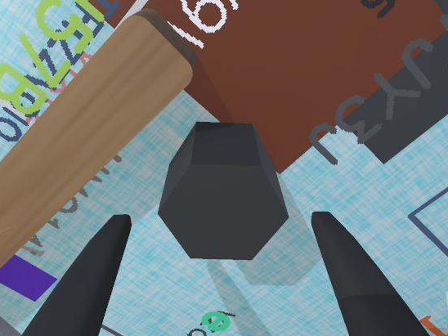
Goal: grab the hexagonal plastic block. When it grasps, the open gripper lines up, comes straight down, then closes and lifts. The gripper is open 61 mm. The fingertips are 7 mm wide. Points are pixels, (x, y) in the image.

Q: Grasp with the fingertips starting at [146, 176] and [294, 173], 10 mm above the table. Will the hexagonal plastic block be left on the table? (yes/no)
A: no
